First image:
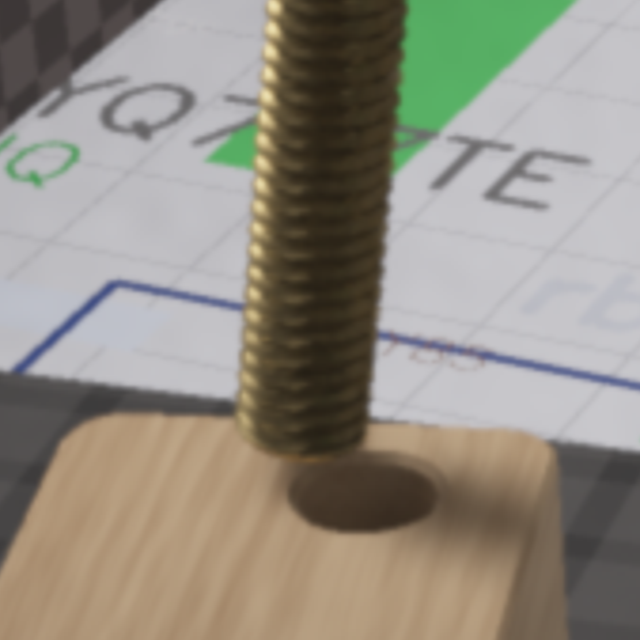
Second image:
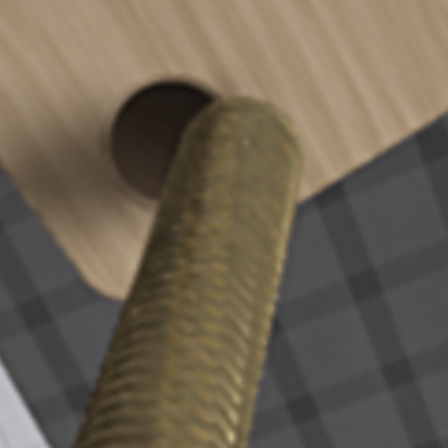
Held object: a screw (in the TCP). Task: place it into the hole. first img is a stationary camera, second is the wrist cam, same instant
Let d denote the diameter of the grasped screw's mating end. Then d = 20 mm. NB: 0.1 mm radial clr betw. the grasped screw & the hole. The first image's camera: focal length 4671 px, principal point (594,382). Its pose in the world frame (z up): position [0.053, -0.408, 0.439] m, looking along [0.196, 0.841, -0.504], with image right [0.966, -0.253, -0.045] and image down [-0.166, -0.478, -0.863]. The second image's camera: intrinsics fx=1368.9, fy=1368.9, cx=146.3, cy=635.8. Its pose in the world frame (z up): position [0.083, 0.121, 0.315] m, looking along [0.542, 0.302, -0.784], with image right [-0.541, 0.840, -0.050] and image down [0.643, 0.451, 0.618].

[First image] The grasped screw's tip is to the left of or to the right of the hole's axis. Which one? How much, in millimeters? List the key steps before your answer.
Tip at (302,428), hole at (367,491)
Gap along the axis ≈ 6.6 mm
Pushed straight in, it lands at (305,467)
Its miss has a component of 59.9 px to the left
Scale that way ≈ 6.96 px/mm
Offset = 59.9 / 6.96 = 8.6 mm
Final answer: 8.6 mm left
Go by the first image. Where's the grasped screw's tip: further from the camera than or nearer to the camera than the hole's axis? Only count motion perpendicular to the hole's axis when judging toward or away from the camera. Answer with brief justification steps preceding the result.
The first image: tip at (302,428), hole at (367,491)
The second image: tip at (242,155), hole at (170,146)
Let g be the gap along the axis, d the offset away from the first image's camera, and s the offset to the right in the first image
s ≈ -8.6 mm
In the first image it looks 9.8 mm out along the axis: 0.85 g + 0.52 d = 9.8
In the second image it looks 11.6 mm across the axis (right is positive): 0.8 d - 0.59 s = 11.6
Solving: g = 6.5 mm, d = 8.2 mm
Final answer: further
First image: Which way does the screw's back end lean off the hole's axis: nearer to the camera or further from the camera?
nearer
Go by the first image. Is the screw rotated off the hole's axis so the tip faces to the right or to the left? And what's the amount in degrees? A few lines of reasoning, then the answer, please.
Tip at (302,428)
50 mm back along its center line: (327,123)
If it were straight, that would be at (274,119)
The difference has a component of 52.8 px to the right
At about 7.24 px/mm, that's 52.8 / 7.24 = 7.3 mm
Its back end leans asin(7.3 / 50) = 8° that way, so its tip points to the left
Final answer: 8° left
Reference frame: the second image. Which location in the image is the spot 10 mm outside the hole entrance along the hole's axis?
(167,167)
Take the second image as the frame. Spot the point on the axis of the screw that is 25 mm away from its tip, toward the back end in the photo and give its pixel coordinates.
(222,228)
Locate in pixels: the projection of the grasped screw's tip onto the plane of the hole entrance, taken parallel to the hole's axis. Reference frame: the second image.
(242,141)
